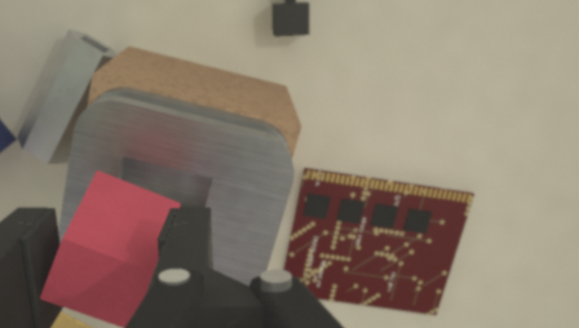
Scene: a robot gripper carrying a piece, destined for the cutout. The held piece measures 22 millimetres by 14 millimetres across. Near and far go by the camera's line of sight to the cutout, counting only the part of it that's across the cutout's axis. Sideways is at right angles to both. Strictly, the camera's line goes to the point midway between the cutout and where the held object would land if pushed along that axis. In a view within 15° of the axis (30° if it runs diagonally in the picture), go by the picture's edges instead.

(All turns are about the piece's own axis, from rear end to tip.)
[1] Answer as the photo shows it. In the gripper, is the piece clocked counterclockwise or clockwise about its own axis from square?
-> Clockwise

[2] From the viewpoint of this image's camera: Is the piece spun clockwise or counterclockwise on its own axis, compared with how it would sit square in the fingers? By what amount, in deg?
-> Clockwise, 25°

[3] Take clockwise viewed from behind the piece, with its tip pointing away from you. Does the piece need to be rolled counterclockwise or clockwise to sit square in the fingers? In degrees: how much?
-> Counterclockwise, 25°

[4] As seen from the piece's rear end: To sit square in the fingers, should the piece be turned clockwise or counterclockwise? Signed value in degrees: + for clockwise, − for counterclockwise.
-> -25
